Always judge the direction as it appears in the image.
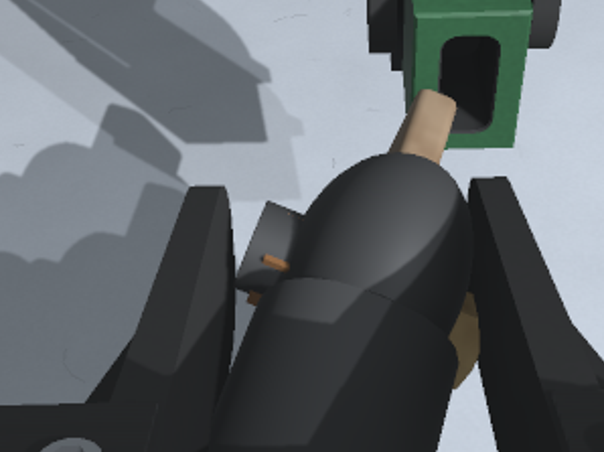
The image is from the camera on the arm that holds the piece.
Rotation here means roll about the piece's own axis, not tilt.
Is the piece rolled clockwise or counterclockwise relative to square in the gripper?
clockwise
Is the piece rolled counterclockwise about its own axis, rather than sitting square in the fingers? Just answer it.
no
